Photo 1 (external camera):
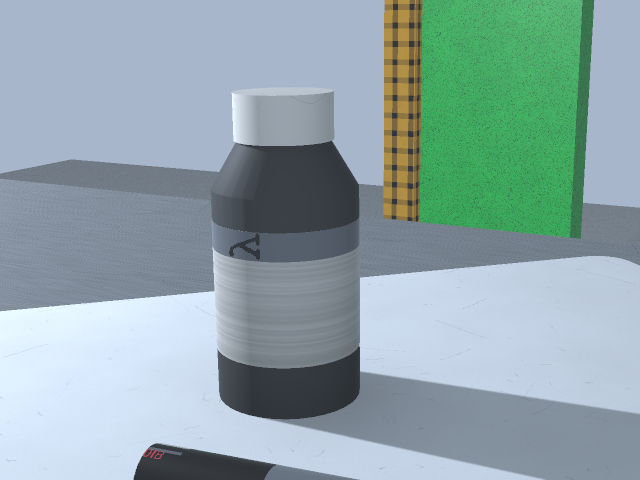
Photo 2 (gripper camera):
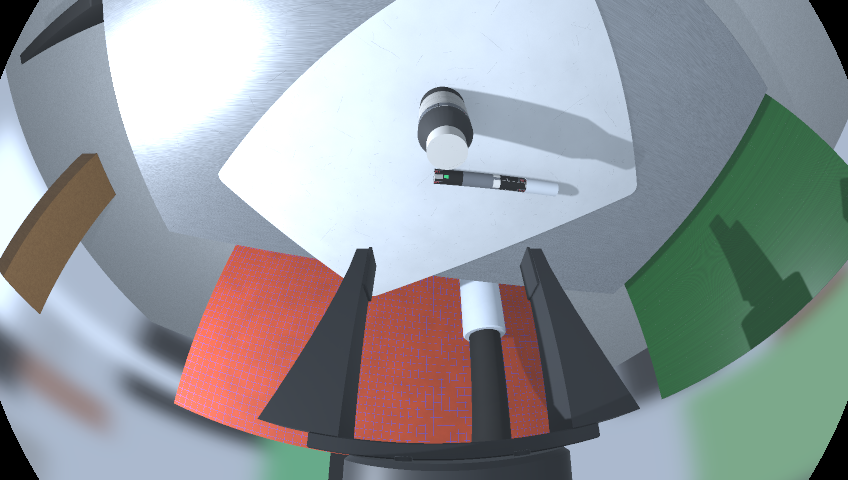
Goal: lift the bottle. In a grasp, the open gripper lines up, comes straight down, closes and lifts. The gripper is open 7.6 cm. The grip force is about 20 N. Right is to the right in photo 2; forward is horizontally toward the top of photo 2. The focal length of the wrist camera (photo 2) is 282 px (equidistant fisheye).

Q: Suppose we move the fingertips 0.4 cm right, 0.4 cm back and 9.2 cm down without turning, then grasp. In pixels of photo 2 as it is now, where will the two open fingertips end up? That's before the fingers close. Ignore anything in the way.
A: (397, 165) and (497, 166)

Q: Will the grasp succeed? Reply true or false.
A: false
